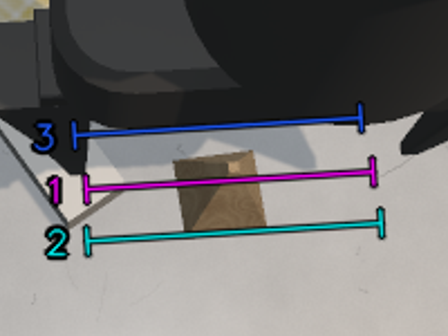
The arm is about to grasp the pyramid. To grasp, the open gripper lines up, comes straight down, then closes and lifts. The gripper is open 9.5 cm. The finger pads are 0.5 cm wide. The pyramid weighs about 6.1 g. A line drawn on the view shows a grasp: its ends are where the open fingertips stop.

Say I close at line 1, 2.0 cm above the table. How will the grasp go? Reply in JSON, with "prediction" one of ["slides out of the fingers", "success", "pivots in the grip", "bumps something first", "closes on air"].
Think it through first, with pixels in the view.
Open fingertips: (86, 189) and (373, 171)
Way in: clear.
The fingers overlap it by 1.3 cm from their tips.
Width at the pads: 1.3 cm
Once gripped, the pads press on it about 20° from head-on.
Weight: about 6.1 g
Center of mass: (223, 187), 0.1 cm horizontally from the middle of where it's gripped
The pads can hold that.
Answer: {"prediction": "success"}
